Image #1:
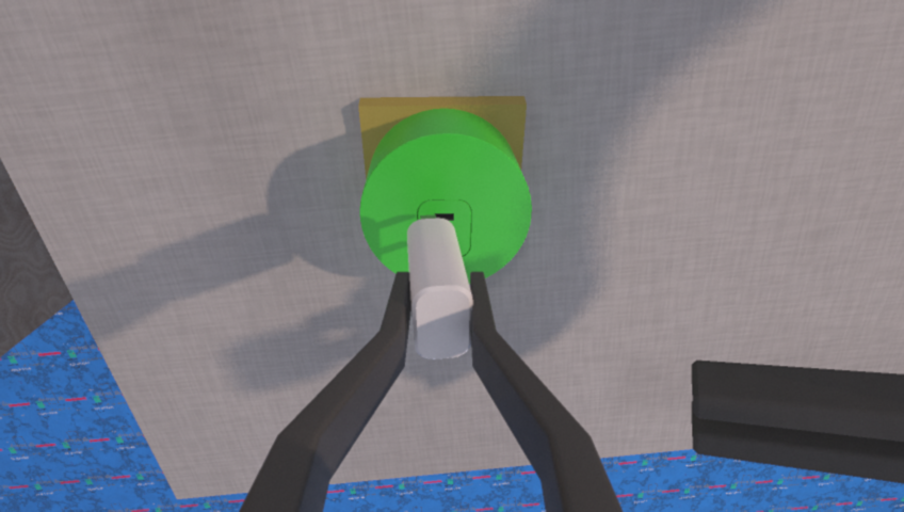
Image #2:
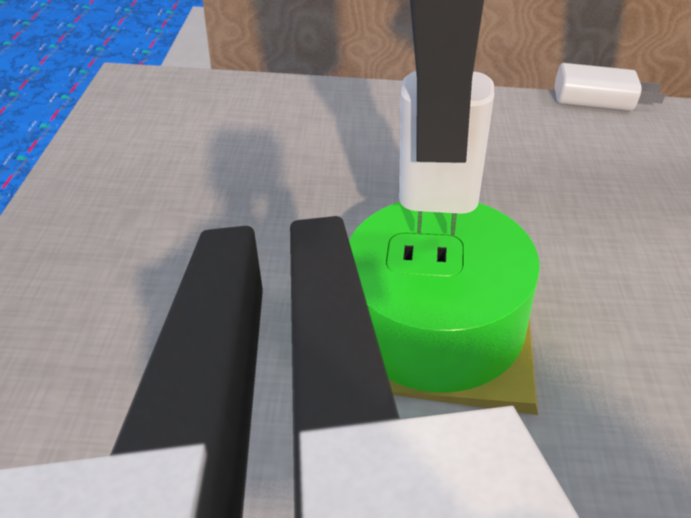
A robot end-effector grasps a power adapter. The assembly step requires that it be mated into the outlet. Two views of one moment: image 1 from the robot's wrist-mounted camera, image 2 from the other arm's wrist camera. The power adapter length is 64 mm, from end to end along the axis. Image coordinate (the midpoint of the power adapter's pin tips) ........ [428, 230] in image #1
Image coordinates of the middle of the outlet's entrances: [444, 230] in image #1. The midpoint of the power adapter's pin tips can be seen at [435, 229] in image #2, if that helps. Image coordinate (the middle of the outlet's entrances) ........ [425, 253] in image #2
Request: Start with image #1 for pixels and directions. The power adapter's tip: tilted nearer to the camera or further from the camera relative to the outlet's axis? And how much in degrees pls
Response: 1° further
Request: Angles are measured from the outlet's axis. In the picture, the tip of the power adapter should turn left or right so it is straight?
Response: right
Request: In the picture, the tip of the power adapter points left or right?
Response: left
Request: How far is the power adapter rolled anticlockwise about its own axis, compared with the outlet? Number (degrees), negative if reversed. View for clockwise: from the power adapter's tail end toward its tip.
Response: 0
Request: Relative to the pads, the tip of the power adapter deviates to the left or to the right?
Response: left
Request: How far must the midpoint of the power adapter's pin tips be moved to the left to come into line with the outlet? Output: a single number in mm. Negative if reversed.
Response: -7.0
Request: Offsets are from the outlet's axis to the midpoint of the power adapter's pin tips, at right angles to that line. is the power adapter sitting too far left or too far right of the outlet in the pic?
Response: too far left
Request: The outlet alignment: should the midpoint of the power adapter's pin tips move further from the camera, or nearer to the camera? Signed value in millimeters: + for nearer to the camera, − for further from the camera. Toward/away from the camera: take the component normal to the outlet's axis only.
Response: -3.7
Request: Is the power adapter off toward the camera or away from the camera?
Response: toward the camera
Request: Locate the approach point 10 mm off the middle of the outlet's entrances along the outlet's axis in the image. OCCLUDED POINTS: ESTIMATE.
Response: [445, 241]
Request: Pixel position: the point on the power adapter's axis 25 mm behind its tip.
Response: [433, 260]
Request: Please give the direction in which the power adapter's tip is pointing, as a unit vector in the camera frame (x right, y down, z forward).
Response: [-0.11, -0.51, 0.85]
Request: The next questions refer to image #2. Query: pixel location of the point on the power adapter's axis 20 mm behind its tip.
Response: [439, 190]
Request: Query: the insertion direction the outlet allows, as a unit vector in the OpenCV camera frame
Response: [0.06, 0.72, 0.70]
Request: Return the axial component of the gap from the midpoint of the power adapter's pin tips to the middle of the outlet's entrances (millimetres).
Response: 6.3
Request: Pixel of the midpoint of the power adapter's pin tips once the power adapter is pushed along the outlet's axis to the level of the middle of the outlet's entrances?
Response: [435, 241]
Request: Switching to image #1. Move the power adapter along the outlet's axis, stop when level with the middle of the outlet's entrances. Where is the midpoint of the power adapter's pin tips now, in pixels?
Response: [428, 223]
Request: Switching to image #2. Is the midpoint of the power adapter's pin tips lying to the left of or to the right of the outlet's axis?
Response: right
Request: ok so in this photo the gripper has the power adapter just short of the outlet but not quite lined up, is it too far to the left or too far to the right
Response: too far to the right
